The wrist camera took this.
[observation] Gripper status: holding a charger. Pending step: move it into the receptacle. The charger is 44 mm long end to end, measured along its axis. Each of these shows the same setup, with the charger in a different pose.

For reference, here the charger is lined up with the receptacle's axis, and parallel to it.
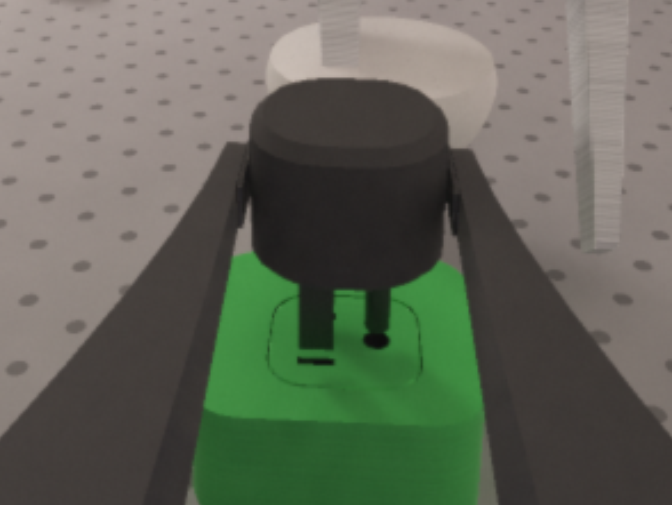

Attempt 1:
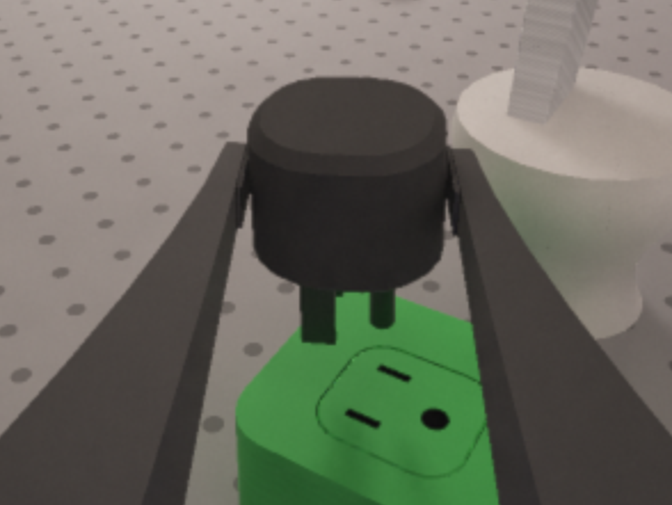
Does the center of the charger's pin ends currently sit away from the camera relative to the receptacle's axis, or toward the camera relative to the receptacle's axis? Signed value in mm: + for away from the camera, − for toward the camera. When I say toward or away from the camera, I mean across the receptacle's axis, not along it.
10
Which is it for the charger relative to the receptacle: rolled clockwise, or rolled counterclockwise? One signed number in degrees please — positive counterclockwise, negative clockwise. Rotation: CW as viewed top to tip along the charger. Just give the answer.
22.8

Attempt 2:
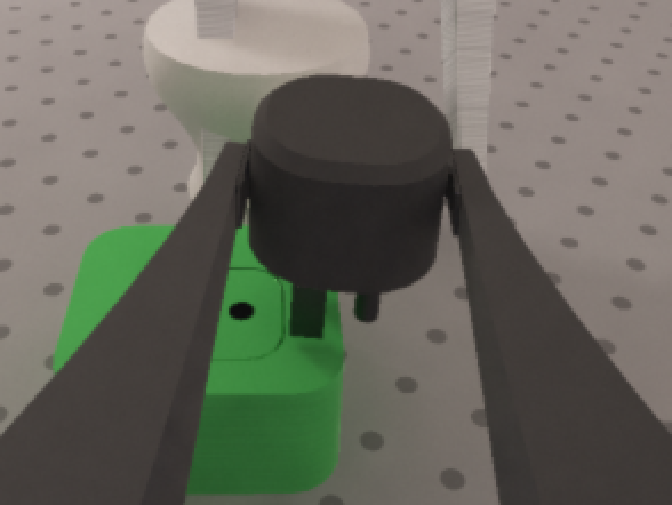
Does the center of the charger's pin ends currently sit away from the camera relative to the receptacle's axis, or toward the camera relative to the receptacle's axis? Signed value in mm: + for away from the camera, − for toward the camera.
-1
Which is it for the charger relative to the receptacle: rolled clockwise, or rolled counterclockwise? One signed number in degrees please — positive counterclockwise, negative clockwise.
-5.4

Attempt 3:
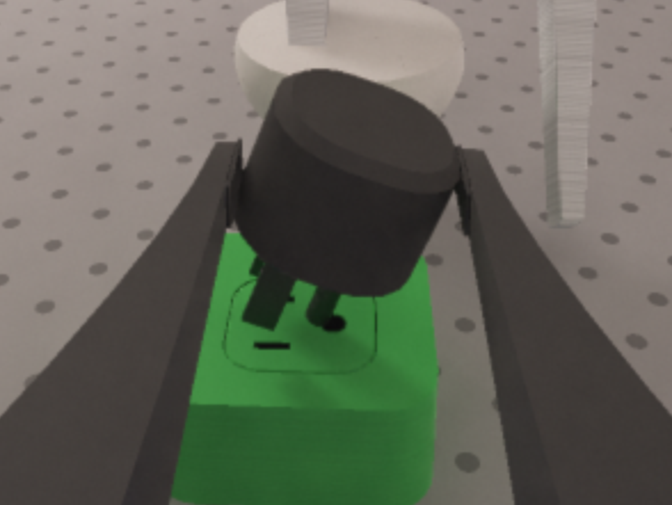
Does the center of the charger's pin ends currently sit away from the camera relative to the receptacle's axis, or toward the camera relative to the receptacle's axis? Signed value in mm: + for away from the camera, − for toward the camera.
0
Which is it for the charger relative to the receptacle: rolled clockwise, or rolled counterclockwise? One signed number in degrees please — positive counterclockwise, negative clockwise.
0.0

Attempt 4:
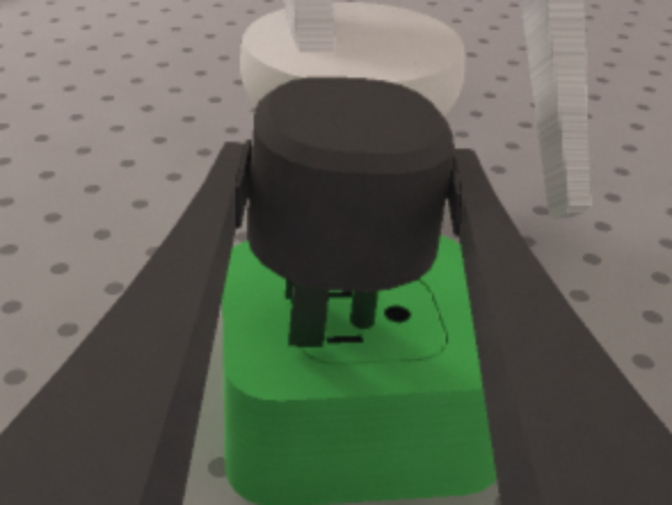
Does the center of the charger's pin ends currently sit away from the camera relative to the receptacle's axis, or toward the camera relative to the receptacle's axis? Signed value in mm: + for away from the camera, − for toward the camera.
-3
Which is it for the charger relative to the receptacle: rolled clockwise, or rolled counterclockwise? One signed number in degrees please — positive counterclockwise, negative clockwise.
-1.9

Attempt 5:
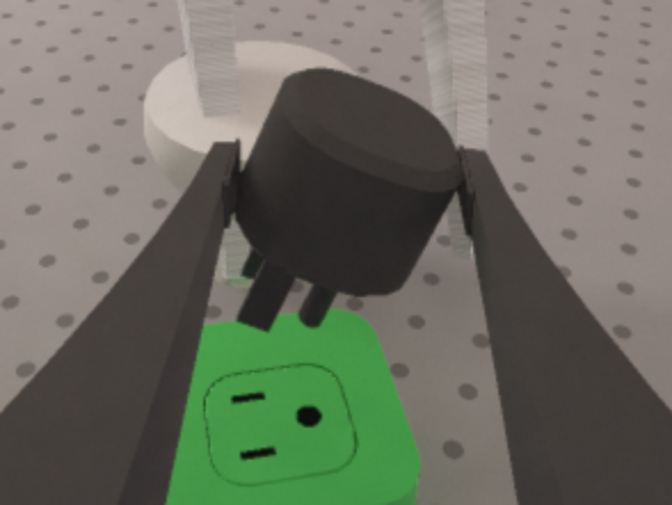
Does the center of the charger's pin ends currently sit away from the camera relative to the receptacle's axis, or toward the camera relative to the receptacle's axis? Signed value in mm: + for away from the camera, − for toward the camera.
3
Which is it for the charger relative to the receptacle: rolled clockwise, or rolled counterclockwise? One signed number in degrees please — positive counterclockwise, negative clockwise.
-12.6

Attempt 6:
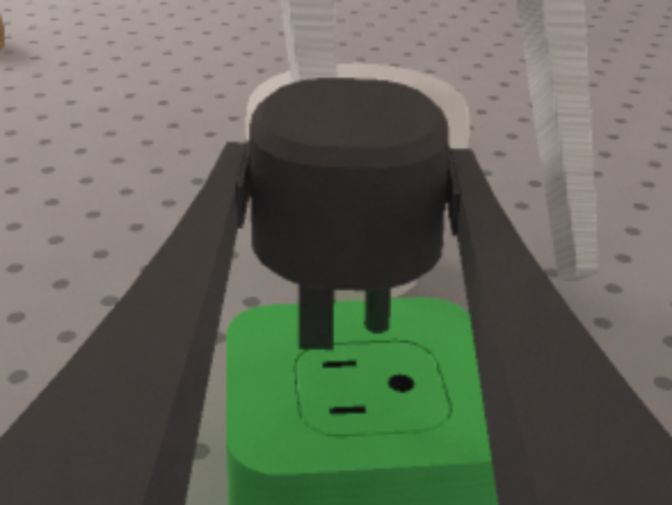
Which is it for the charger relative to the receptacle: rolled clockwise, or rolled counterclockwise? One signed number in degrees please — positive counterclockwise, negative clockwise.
-7.8
